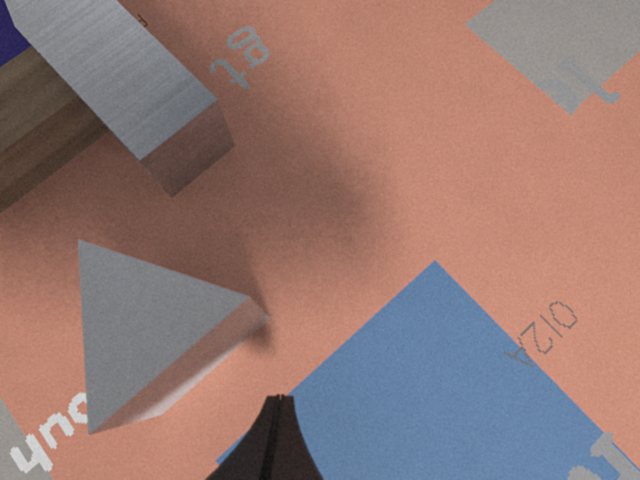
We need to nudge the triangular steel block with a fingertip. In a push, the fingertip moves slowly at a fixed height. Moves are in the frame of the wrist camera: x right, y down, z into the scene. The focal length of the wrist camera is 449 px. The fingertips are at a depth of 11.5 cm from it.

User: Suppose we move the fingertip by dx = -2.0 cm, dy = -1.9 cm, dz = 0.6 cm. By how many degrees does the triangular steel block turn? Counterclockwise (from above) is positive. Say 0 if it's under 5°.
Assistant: 19

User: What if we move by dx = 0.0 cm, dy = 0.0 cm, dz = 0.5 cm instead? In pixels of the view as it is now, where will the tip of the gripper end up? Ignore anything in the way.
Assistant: (282, 395)
